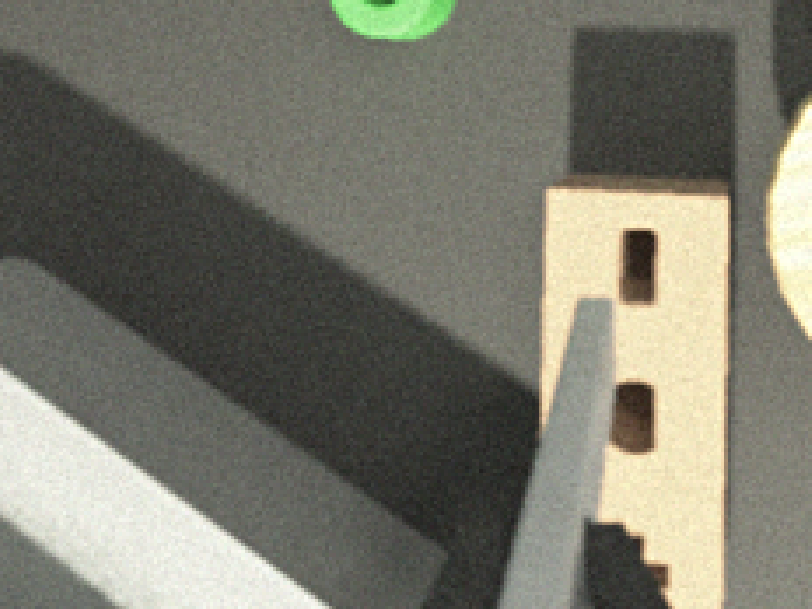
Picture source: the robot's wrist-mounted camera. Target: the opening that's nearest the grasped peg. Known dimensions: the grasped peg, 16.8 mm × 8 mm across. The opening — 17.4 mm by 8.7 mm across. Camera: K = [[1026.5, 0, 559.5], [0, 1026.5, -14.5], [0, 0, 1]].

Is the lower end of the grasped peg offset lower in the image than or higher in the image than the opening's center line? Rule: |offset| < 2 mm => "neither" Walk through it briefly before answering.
Leading end at [596, 336], opening at [638, 265]
Gap along the axis ≈ 34.8 mm
Pushed straight in, it lands at [616, 296]
Its miss has a component of 32.2 px toward the bottom of the picture
Scale that way ≈ 4.28 px/mm
Offset = 32.2 / 4.28 = 7.5 mm
Answer: lower
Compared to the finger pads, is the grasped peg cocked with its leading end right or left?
right
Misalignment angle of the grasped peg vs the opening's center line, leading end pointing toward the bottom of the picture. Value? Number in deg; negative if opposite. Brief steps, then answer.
Leading end at [596, 336]
50 mm back along its center line: [575, 455]
If it were straight, that would be at [554, 423]
The difference has a component of 32.3 px toward the bottom of the picture
At about 6.58 px/mm, that's 32.3 / 6.58 = 4.9 mm
Its rear end leans asin(4.9 / 50) = 6° that way, so its leading end points toward the top of the picture
Answer: -6
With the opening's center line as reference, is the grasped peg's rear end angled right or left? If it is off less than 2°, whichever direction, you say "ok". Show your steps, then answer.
Leading end at [596, 336]
50 mm back along its center line: [575, 455]
If it were straight, that would be at [554, 423]
The difference has a component of 20.5 px right
At about 6.33 px/mm, that's 20.5 / 6.33 = 3.2 mm
Its rear end leans asin(3.2 / 50) = 4° that way, so its leading end points left
Answer: right
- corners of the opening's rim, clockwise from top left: [621, 226], [657, 228], [655, 303], [619, 301]
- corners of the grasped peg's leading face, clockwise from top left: [576, 295], [615, 295], [617, 377], [578, 376]
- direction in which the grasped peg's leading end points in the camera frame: [0.10, -0.03, 0.99]
